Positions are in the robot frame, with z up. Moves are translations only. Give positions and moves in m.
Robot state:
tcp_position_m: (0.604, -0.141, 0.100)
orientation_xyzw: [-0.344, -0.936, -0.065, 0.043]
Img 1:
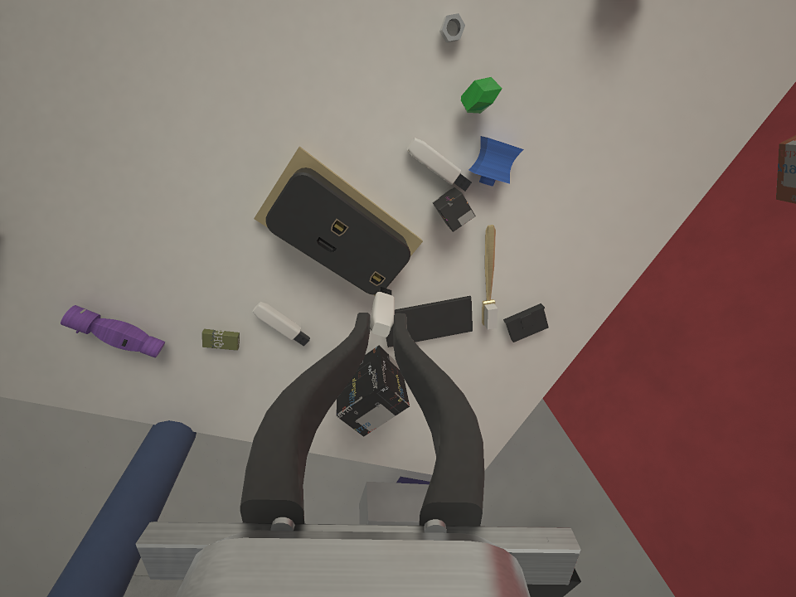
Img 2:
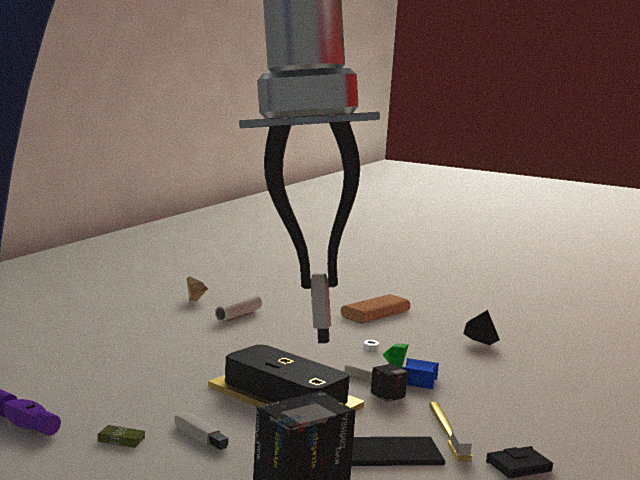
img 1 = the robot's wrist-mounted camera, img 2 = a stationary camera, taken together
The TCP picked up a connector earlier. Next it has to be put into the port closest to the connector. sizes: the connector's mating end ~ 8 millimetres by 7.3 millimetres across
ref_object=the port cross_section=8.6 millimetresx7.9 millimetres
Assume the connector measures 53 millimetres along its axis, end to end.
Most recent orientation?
[-0.344, -0.936, -0.065, 0.043]
